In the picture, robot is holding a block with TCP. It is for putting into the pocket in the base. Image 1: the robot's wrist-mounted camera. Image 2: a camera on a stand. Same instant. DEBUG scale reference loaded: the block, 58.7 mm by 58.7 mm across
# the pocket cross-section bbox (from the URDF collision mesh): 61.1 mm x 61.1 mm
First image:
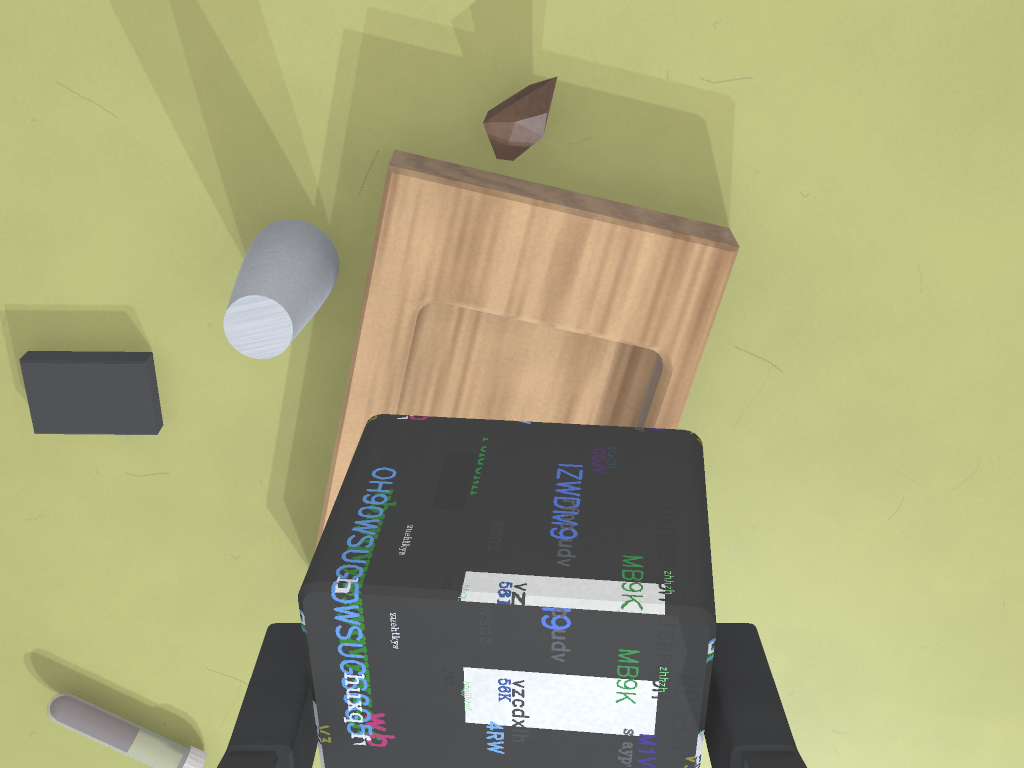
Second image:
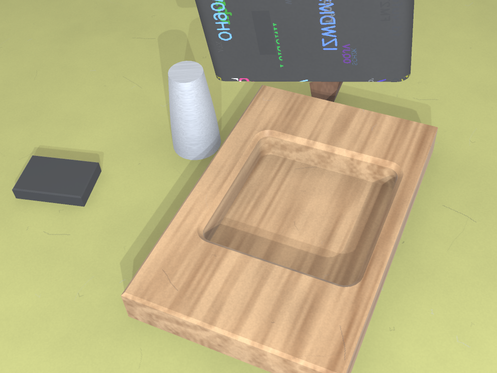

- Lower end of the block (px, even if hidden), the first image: [531, 551]
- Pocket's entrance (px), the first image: [516, 438]
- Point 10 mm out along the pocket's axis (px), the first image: [516, 458]
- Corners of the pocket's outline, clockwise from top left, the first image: [420, 301], [669, 356], [602, 561], [374, 515]
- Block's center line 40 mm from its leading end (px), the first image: [508, 717]
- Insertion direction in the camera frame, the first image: [0.01, -0.44, 0.90]
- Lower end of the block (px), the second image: [320, 20]
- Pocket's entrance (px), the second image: [302, 199]
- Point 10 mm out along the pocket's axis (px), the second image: [303, 182]
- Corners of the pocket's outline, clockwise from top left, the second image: [262, 130], [401, 167], [353, 285], [197, 234]
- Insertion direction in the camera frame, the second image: [0.06, 0.67, 0.74]
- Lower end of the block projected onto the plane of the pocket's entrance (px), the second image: [315, 172]
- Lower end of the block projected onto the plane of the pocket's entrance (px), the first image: [529, 383]
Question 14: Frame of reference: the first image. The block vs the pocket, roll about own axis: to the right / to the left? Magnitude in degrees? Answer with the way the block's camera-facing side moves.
Left, 13°
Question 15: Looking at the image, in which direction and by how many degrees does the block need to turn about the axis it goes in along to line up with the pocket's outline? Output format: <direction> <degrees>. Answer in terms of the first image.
clockwise 13
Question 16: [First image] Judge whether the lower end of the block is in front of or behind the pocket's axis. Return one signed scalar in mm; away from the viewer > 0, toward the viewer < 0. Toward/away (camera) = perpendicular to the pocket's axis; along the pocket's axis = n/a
-15.3
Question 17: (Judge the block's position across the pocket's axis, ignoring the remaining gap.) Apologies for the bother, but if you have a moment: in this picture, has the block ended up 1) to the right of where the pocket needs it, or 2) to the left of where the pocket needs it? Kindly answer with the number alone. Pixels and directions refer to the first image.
1
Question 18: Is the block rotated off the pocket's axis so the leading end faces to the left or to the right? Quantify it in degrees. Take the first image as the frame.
Right, 5°
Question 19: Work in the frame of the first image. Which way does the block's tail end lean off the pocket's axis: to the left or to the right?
Left
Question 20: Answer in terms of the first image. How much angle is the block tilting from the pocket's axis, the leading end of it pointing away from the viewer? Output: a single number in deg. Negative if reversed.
-5
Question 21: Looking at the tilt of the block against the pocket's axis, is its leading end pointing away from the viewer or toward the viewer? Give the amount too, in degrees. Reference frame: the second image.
Away, 4°
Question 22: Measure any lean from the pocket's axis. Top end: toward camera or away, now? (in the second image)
toward
